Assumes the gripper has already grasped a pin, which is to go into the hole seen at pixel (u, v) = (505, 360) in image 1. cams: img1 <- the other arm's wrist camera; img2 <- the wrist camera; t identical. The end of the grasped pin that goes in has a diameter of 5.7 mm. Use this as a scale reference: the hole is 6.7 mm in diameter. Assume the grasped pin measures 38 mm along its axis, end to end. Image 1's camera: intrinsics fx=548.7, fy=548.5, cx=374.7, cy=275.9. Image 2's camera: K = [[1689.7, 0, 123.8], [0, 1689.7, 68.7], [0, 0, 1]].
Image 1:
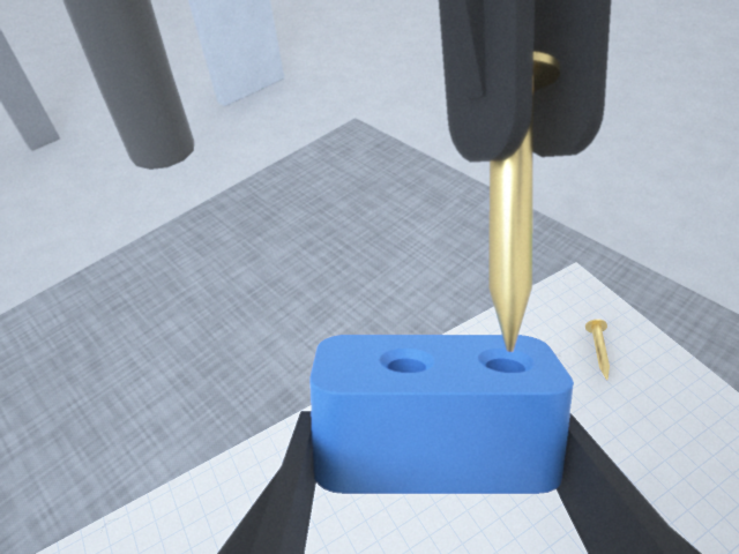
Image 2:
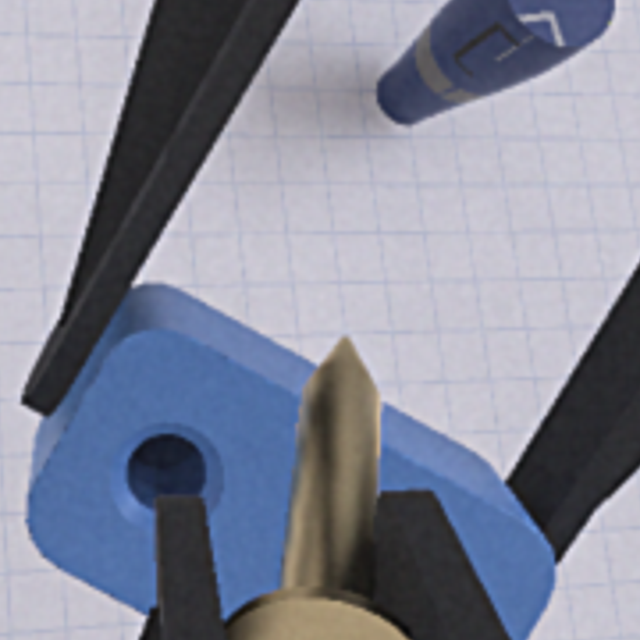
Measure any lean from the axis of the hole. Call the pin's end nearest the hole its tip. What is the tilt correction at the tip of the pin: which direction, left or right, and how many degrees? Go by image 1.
Left, 4°
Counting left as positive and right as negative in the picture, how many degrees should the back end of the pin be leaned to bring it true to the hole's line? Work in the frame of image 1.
-4°
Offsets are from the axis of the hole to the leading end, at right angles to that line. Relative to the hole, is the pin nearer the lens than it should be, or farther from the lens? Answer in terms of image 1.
Nearer
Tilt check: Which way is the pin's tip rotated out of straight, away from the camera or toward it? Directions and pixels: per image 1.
The tip is rotated 19° toward the camera.
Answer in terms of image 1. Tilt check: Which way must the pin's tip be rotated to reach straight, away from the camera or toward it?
The tip must be rotated 19° away from the camera.
